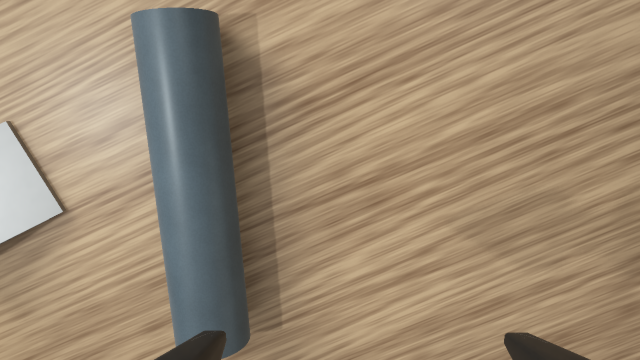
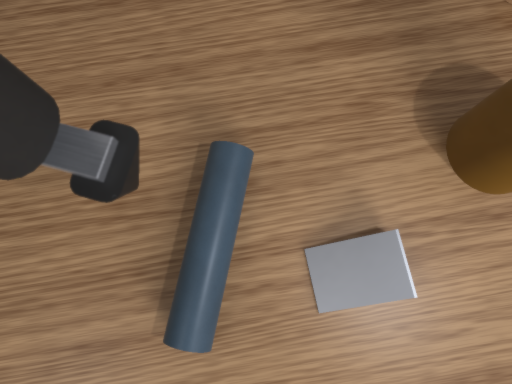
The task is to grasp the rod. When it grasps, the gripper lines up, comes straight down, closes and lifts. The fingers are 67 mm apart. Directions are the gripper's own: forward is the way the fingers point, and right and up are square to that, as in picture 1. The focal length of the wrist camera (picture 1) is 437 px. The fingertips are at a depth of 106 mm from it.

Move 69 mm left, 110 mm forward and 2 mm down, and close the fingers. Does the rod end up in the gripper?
Yes.

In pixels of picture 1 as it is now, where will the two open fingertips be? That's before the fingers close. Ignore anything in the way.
(135, 217) and (271, 217)
